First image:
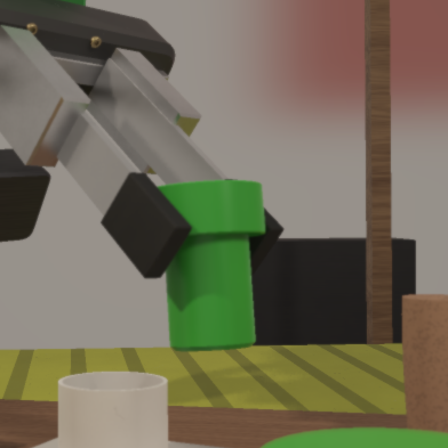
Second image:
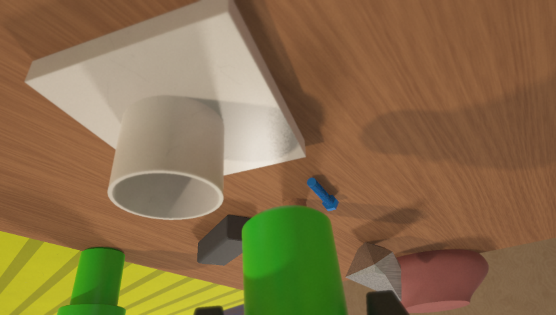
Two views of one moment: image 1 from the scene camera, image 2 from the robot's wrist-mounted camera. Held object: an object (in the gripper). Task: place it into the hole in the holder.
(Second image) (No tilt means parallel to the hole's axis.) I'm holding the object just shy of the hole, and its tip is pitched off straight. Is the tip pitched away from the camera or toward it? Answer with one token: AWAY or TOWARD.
AWAY
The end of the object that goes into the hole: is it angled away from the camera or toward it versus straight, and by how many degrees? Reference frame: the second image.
Away from the camera, 6°
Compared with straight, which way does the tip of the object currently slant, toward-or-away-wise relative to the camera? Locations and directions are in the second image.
Away from the camera
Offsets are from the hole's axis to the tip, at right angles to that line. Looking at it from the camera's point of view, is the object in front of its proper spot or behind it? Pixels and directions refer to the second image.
behind
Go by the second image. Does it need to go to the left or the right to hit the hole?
left
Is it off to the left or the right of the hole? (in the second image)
right
